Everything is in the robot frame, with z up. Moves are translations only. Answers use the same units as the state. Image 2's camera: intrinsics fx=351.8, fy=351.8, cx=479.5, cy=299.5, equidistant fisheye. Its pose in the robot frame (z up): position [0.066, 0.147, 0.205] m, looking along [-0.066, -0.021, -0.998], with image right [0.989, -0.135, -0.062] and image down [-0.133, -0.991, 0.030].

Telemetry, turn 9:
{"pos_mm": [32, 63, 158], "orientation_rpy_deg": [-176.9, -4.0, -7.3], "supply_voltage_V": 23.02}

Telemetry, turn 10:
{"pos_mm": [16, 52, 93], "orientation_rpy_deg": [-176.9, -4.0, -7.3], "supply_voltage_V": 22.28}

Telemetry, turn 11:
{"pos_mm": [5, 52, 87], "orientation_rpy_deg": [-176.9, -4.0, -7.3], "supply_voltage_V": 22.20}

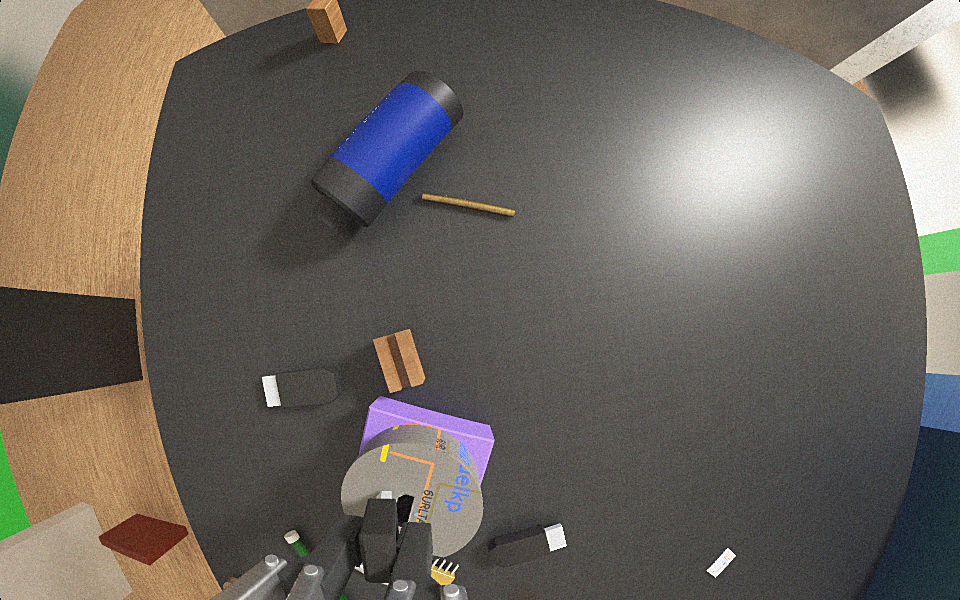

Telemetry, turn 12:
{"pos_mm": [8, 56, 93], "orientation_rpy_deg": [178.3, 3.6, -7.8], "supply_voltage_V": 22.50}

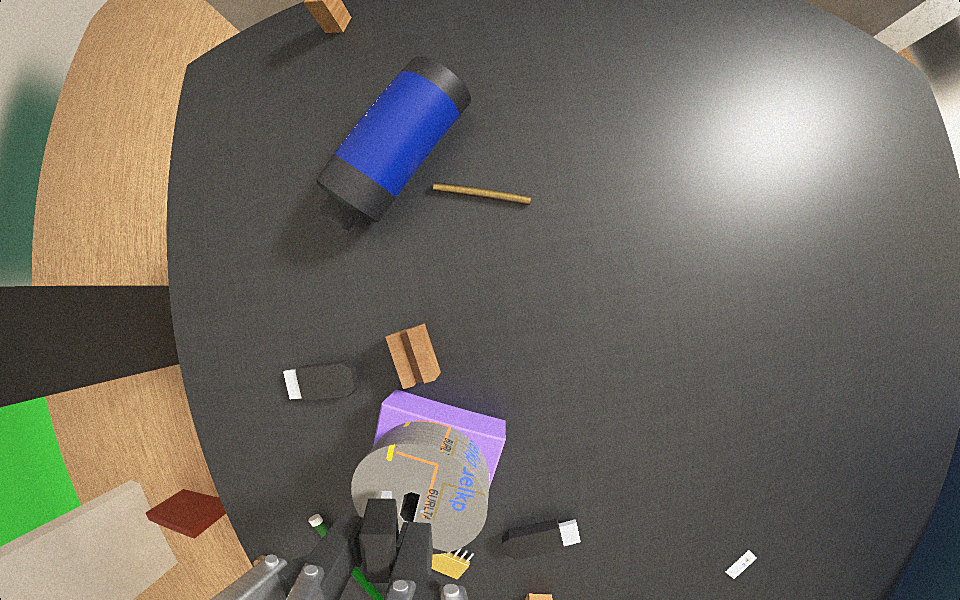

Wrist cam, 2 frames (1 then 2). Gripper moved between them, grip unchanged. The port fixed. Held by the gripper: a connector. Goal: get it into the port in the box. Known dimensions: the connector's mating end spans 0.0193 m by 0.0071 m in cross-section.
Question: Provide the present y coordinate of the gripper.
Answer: 56 mm

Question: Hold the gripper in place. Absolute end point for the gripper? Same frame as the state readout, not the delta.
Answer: [8, 56, 93]

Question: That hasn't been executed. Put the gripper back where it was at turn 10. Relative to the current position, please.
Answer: [8, -4, 0]
